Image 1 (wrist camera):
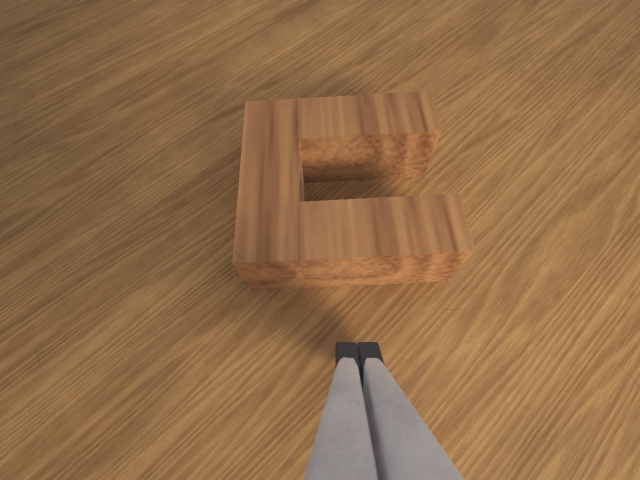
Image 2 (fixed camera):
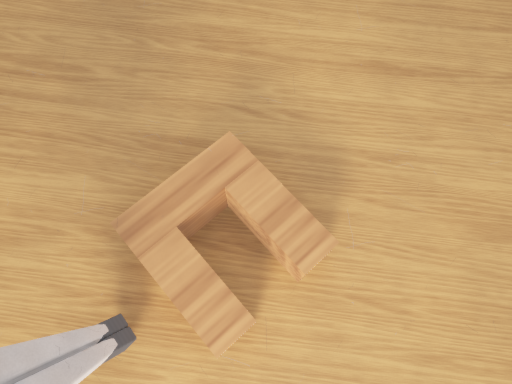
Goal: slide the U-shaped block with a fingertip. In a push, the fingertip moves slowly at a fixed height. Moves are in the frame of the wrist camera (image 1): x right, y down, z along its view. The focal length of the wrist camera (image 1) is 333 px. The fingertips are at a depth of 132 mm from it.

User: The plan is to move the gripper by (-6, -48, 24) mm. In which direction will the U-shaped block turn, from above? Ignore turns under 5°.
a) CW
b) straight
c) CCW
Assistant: b

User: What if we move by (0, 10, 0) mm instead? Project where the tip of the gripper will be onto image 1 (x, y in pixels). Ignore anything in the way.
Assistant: (356, 381)

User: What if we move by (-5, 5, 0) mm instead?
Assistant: (344, 370)

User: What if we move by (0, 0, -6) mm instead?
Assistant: (358, 363)
